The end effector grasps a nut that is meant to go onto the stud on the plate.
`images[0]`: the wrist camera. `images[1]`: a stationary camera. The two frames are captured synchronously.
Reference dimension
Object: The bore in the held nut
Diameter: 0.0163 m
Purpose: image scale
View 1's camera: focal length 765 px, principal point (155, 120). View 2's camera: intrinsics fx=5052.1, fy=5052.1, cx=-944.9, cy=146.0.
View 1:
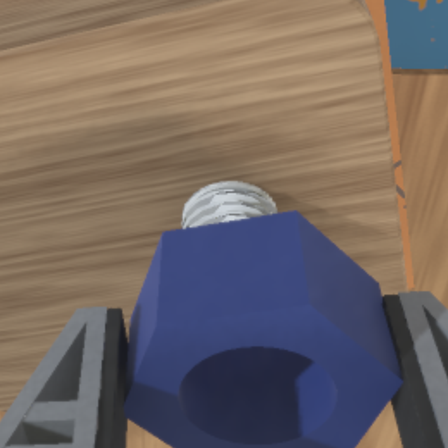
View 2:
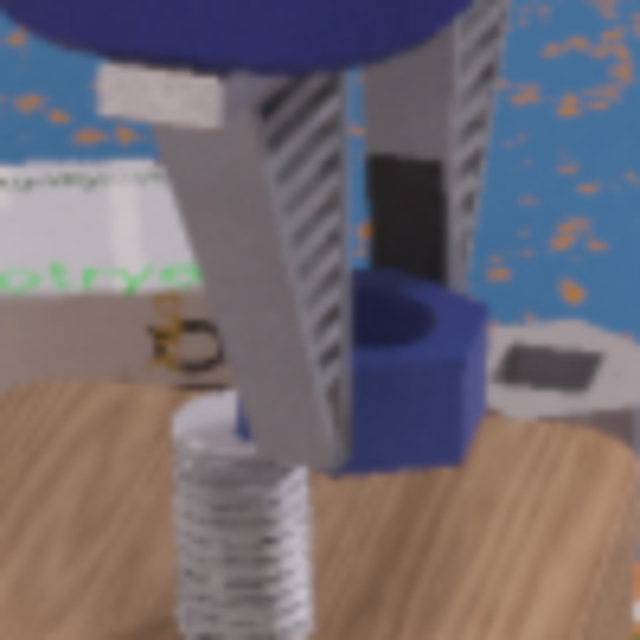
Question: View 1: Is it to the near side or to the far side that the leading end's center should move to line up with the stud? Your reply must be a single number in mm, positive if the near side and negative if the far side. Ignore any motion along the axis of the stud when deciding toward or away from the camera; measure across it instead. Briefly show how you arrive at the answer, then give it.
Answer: View 1: leading end at (250, 299), stud at (241, 361)
View 2: leading end at (360, 424), stud at (239, 418)
Let g be the gap along the axis, d the offset away from view 1's camera, and s the offset to the right in view 1
s ≈ 1.9 mm
In view 1 it looks -6.9 mm out along the axis: 0.81 g + 0.59 d - 0.01 s = -6.9
In view 2 it looks 13.6 mm across the axis (right is positive): -0.93 d - 0.36 s = 13.6
Solving: g = 2.7 mm, d = -15.4 mm
Answer: -15.4
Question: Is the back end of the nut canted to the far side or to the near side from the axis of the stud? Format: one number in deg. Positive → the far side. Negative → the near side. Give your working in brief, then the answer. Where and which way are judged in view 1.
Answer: If it were straight, the nut would be seen about 49° from end-on
It's seen about 47° from end-on
Its back end leans 49 - 47 = 2° to the near side, so its leading end points to the far side
Answer: -2
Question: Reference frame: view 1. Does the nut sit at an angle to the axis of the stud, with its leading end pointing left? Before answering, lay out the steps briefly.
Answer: Leading end at (250, 299)
10 mm back along its center line: (255, 369)
If it were straight, that would be at (257, 371)
The difference has a component of 2.5 px left
At about 9.36 px/mm, that's 2.5 / 9.36 = 0.3 mm
Its back end leans asin(0.3 / 10) = 2° that way, so its leading end points right
Answer: no
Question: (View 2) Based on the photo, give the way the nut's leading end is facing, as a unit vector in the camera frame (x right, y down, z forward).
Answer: [0.07, 0.92, 0.39]
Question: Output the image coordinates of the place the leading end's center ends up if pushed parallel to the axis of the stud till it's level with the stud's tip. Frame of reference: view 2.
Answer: (360, 445)
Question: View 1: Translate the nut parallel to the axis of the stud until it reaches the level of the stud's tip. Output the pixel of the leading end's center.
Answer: (249, 281)
